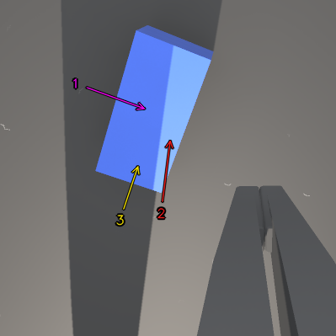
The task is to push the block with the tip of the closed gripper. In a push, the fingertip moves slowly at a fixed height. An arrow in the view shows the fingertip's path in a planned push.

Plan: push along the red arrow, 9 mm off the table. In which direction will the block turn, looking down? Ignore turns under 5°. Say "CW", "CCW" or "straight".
CCW

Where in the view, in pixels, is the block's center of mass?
(154, 110)

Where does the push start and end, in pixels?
From (162, 201) to (170, 141)
